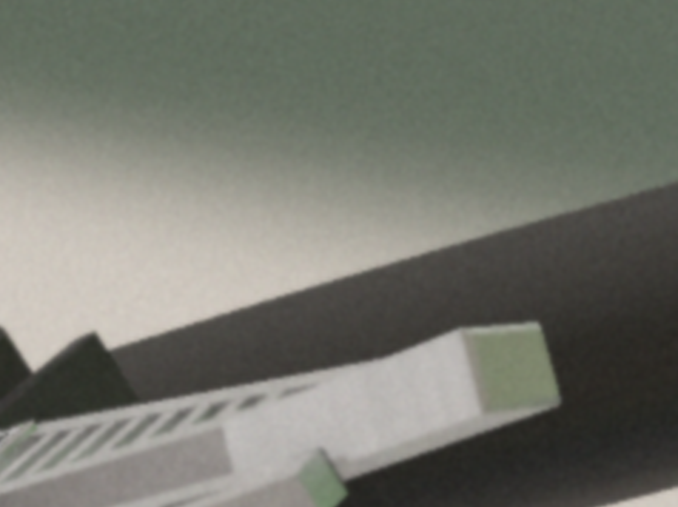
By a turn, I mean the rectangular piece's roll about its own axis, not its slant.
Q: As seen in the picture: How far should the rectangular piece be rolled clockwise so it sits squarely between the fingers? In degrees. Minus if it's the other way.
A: -26.2
